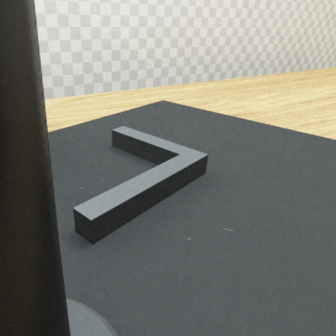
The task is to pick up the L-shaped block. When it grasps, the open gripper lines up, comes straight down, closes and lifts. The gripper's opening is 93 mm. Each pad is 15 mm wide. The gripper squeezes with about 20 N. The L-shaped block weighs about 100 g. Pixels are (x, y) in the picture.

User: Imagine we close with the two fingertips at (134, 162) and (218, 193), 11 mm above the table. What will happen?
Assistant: It's held firmly, and lifts cleanly.
